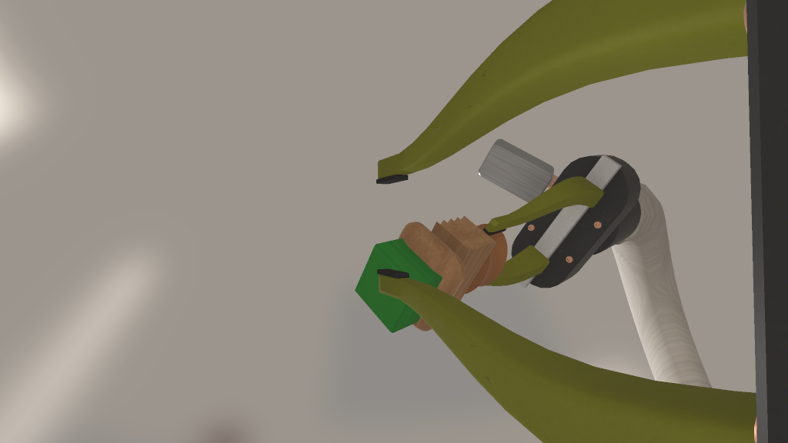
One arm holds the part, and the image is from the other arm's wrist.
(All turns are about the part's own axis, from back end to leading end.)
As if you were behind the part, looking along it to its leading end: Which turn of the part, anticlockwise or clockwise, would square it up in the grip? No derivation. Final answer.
Anticlockwise

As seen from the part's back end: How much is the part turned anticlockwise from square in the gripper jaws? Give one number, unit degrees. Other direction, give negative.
-3
